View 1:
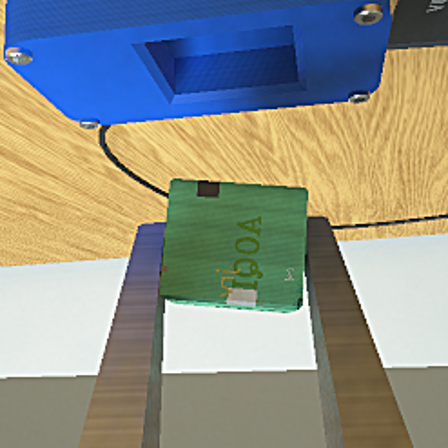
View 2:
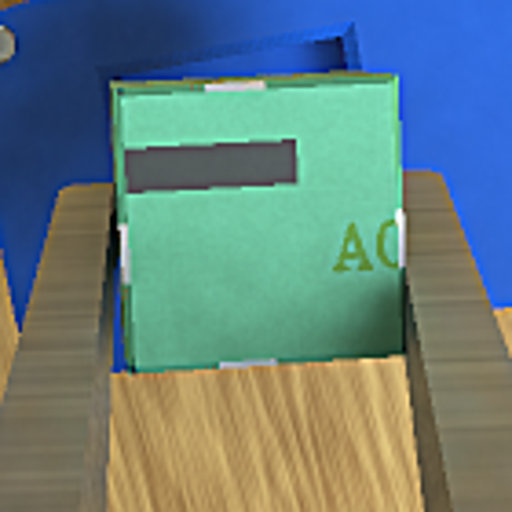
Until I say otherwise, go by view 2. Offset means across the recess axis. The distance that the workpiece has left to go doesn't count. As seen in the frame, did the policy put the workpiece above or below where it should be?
Above
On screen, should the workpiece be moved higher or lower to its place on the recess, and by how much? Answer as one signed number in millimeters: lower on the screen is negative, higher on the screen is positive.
-1 mm
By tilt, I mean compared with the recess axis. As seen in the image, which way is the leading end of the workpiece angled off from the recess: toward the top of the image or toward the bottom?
bottom
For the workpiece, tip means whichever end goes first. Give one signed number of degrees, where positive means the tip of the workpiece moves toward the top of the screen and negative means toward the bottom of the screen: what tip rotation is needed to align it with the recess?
2.5
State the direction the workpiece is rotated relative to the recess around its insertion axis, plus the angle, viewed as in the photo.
clockwise, 7.6°
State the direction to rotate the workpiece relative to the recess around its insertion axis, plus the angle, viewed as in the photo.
counterclockwise, 7.6°
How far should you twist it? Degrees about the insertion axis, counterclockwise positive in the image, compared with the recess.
+7.6
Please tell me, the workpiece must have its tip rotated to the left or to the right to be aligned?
To the right.
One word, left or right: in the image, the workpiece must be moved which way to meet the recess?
right
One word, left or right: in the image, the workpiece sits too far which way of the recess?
left
